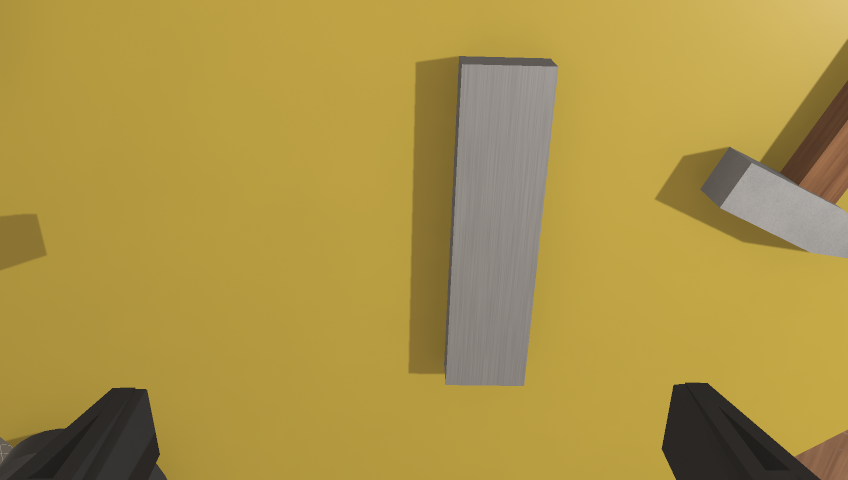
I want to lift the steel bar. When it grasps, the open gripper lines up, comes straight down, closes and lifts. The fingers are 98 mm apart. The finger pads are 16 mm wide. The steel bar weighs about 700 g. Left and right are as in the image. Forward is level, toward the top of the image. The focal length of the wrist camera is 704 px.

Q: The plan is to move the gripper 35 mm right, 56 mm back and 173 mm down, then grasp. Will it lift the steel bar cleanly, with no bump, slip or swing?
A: Yes.

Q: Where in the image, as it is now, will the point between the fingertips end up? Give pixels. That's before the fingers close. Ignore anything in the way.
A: [490, 266]

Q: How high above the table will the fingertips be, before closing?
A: 5 mm

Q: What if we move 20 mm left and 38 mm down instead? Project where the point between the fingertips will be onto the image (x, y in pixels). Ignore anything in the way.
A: [329, 317]

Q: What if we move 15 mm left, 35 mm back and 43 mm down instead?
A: [356, 420]

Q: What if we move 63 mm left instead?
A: [80, 422]
